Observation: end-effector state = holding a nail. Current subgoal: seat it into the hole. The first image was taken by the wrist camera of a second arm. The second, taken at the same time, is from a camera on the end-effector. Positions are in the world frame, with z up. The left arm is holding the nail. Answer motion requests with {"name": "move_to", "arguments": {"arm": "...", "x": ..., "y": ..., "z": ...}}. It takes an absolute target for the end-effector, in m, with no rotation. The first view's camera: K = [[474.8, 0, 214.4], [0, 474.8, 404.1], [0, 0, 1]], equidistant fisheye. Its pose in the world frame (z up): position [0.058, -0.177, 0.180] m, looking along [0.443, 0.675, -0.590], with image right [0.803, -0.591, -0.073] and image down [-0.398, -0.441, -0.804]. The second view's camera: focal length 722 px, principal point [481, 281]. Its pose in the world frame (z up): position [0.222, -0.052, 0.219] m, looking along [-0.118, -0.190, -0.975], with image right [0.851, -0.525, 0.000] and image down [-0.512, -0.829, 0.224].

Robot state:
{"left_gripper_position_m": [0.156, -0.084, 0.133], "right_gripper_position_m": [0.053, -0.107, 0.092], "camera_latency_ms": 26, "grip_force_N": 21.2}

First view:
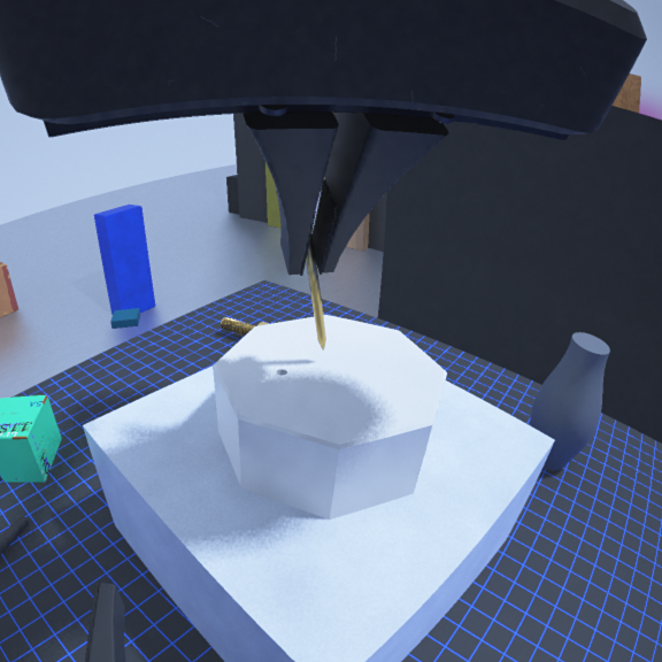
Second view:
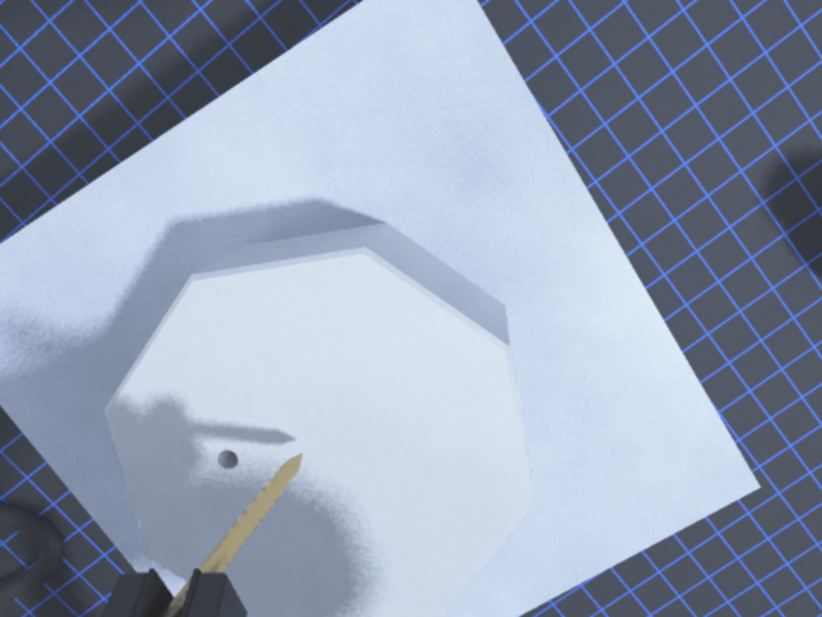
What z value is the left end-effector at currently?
0.133

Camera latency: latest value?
26 ms
